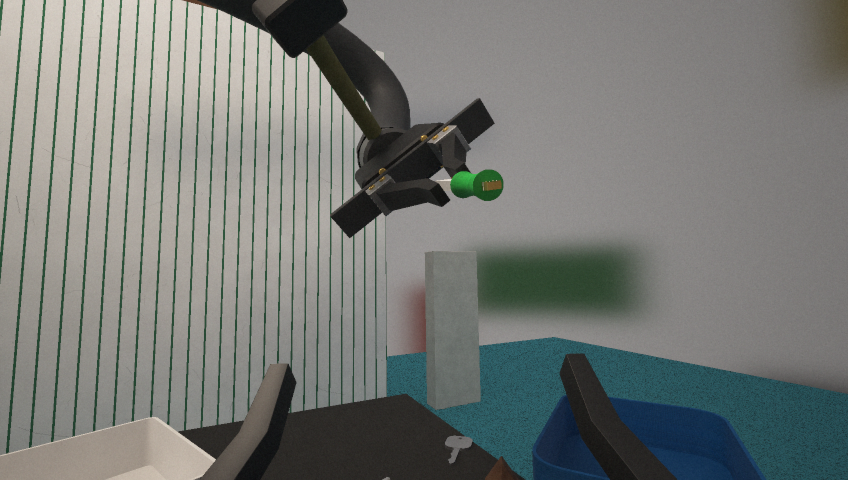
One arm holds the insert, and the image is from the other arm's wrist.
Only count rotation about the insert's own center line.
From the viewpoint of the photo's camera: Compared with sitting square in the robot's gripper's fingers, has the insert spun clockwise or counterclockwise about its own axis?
Clockwise
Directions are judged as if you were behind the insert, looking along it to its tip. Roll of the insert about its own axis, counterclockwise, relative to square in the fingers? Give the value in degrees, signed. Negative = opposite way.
31
